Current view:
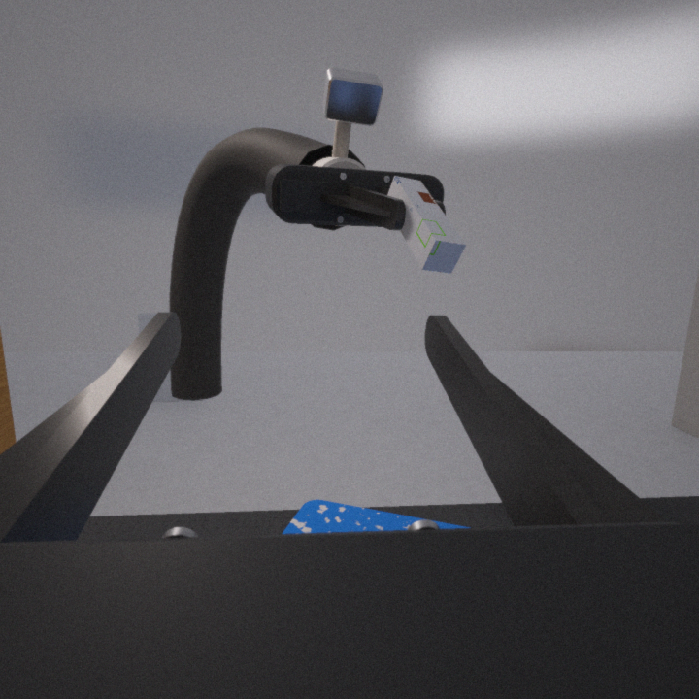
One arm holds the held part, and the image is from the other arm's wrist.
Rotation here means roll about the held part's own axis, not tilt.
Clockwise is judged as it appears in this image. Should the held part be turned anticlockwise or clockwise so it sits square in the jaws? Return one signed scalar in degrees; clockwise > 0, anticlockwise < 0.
-7
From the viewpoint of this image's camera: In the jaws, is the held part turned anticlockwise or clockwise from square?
Clockwise
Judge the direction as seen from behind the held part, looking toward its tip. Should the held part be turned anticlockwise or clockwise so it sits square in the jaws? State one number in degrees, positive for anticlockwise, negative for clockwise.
-7
